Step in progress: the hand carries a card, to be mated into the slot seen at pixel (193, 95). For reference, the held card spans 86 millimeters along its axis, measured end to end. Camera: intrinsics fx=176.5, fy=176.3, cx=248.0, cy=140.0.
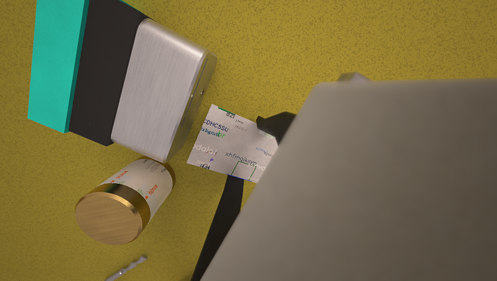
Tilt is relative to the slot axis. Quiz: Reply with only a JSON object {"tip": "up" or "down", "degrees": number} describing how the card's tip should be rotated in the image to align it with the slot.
{"tip": "up", "degrees": 3.9}

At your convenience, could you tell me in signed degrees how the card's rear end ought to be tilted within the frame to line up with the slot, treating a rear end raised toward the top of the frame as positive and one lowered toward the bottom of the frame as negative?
-3.9°

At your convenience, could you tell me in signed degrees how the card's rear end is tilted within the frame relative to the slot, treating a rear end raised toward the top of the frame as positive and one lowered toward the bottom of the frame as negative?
+3.9°

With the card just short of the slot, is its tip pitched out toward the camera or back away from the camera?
Out toward the camera

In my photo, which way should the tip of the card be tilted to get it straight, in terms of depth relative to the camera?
Away from the camera

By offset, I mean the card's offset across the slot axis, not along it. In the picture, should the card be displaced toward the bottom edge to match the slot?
No
